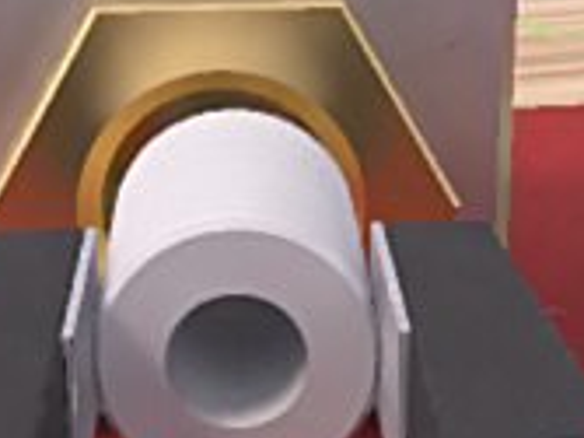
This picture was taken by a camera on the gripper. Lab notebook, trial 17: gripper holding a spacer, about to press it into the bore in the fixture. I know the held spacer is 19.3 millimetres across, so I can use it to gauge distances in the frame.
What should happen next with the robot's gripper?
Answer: Swing the spacer's tail end 2 deg right, pivoting on its leading end. Shift the spacer 0.9 mm left and 0.8 mm away from the camera. Then guide it straight in.
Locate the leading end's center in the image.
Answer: (233,227)
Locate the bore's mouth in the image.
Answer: (221,212)
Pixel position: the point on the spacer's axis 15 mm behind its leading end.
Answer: (235,290)
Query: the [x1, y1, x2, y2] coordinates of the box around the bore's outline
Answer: [101, 95, 340, 324]
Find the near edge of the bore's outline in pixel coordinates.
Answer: (205,95)
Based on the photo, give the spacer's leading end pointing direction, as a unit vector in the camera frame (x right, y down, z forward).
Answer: [0.02, -0.34, 0.94]
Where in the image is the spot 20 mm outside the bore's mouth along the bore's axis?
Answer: (230,292)
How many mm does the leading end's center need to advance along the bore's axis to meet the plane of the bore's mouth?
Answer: 7.2 mm
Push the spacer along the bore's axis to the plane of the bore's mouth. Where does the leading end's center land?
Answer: (230,201)
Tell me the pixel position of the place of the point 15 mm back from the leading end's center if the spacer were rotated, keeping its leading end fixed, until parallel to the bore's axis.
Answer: (242,289)
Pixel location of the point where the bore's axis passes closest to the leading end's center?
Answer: (224,238)
